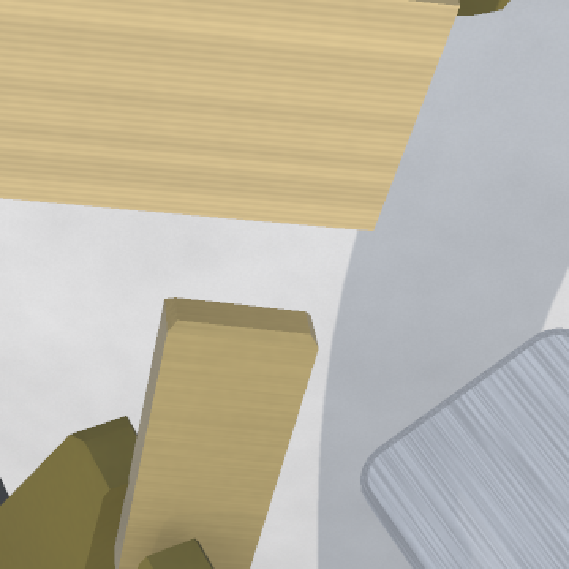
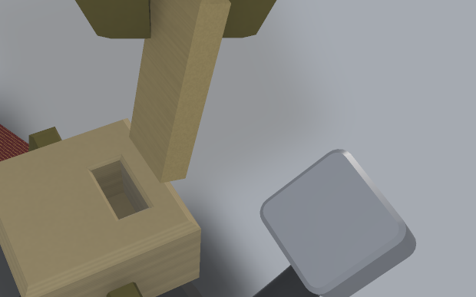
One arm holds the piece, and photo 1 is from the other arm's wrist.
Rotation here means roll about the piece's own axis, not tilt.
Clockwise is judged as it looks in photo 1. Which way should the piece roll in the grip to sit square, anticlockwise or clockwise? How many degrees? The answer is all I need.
27° anticlockwise
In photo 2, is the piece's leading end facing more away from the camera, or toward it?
Away
